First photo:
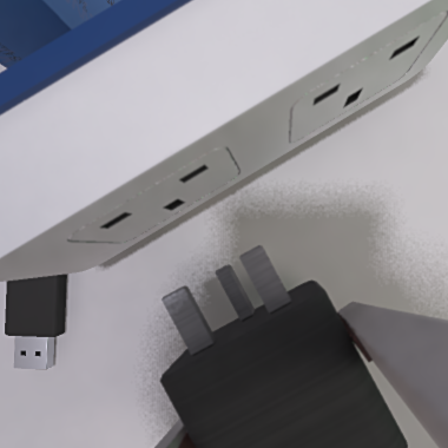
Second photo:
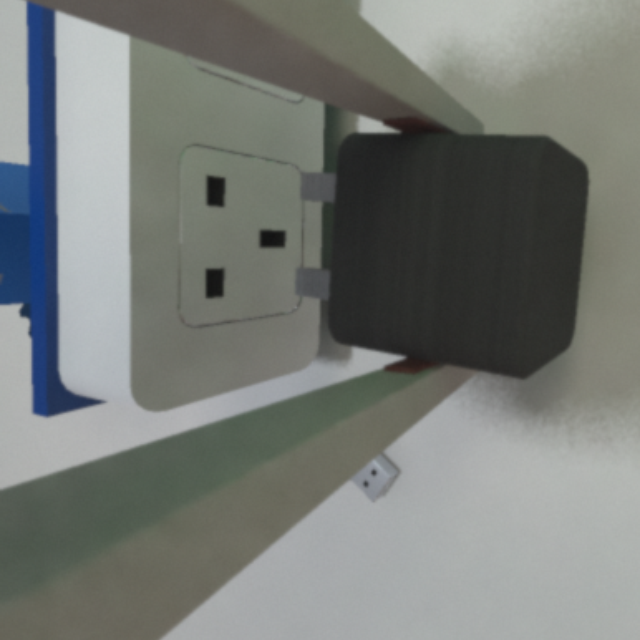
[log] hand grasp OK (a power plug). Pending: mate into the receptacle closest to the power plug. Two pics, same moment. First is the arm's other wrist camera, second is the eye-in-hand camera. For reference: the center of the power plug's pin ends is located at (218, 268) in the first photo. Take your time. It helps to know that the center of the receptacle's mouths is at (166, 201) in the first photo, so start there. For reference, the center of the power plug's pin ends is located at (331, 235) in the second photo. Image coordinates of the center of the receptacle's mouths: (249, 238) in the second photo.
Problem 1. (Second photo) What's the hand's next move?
Tilt the power plug's tail end 3° up in the image, pivoting on its leading end. Move the power plug 0.19 cm down in the image and 0.46 cm closer to the camera. Then slide it straight in.
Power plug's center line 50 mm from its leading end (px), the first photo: (303, 427)
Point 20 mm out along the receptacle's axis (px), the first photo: (205, 266)
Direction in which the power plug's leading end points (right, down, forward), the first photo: [-0.47, -0.88, 0.00]
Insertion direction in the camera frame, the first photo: [-0.51, -0.86, 0.00]
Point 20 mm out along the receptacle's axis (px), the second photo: (310, 241)
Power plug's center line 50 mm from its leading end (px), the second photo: (516, 254)
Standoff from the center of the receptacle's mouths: 2.22 cm
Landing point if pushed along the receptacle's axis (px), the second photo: (264, 231)
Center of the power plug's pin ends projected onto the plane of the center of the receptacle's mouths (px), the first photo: (177, 200)
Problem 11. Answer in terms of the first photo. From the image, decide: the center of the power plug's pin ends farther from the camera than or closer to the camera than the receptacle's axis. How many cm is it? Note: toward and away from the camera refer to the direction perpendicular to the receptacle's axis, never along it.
Farther, 0.42 cm
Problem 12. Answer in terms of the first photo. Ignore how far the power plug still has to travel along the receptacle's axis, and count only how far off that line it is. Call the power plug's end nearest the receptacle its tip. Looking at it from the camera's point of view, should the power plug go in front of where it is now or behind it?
front
